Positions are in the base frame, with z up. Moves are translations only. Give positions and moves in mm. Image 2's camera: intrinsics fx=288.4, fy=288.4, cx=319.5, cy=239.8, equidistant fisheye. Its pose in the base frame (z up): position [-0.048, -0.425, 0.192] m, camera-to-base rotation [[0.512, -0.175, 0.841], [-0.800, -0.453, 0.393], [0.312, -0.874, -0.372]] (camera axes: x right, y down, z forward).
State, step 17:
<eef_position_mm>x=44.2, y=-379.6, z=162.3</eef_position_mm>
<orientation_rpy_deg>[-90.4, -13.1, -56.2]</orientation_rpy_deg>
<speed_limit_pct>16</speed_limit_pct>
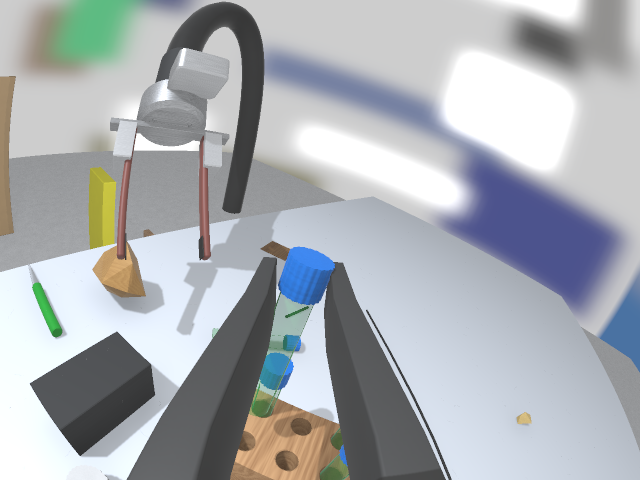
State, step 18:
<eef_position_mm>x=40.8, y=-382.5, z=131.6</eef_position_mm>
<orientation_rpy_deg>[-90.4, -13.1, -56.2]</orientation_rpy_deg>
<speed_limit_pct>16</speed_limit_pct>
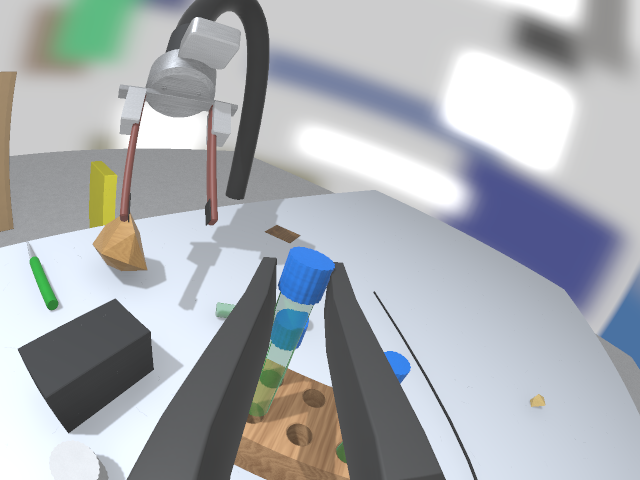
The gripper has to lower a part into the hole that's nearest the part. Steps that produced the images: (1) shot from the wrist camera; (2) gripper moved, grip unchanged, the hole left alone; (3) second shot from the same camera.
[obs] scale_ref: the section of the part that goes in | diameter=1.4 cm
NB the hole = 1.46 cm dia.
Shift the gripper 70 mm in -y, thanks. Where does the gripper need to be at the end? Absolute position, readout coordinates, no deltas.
x=40.8, y=-452.5, z=131.6
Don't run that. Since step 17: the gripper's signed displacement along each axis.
x=-3.4, y=-2.9, z=-30.7
